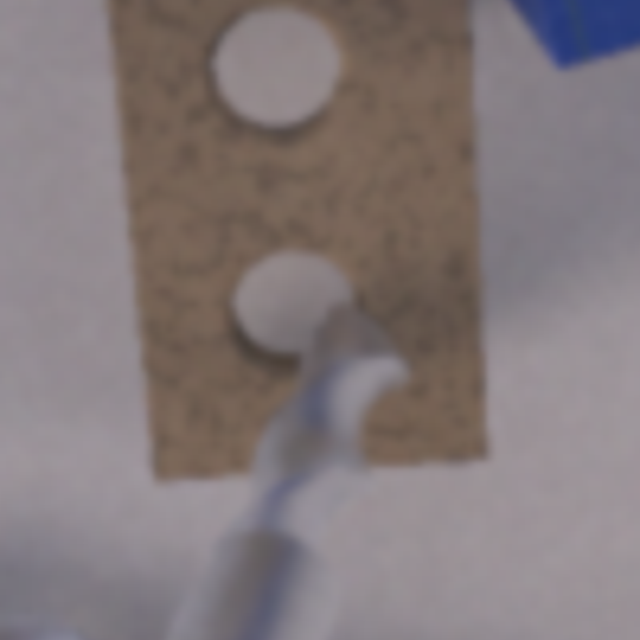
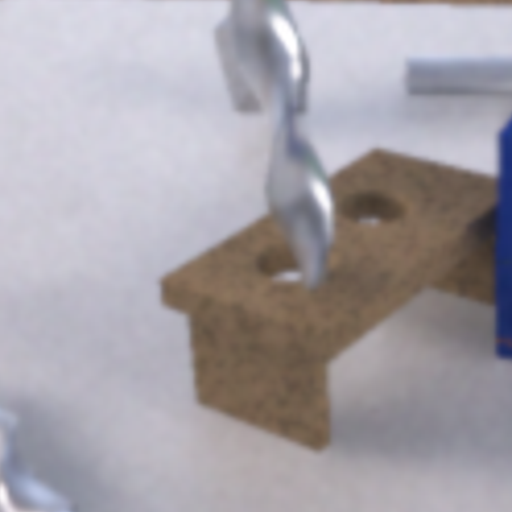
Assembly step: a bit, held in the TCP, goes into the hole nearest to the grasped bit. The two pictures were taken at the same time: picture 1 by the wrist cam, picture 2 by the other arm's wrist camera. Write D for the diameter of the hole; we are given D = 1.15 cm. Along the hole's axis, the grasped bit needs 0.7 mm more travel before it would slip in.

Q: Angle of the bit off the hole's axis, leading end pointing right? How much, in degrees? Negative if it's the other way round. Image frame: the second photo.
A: 8
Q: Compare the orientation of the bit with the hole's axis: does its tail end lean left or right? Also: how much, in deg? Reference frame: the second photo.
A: 8° left
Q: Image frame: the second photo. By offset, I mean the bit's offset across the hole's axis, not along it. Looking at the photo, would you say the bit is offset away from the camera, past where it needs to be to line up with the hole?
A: No
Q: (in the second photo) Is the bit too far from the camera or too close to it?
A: Too close to the camera, by 7 mm.
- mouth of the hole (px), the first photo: (294, 313)
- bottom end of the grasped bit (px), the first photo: (364, 344)
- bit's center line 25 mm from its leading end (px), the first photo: (325, 443)
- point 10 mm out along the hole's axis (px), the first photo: (294, 345)
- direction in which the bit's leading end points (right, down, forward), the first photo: [0.21, -0.37, 0.91]
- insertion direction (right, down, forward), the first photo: [0.04, -0.34, 0.94]
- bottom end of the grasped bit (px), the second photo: (315, 274)
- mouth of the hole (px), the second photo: (295, 259)
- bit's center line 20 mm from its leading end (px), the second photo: (289, 155)
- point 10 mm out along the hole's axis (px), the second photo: (292, 203)
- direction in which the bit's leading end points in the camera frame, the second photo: [0.21, 0.95, 0.24]
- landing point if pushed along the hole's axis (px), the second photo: (315, 278)
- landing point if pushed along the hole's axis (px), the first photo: (364, 342)
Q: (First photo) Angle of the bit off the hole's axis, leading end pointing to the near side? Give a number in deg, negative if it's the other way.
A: 1
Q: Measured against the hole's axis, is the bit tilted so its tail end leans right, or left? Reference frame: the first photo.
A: left
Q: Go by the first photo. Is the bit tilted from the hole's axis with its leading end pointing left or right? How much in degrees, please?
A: 10° right
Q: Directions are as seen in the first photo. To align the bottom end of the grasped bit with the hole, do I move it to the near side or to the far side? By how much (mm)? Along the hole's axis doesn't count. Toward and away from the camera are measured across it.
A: 3 mm to the near side
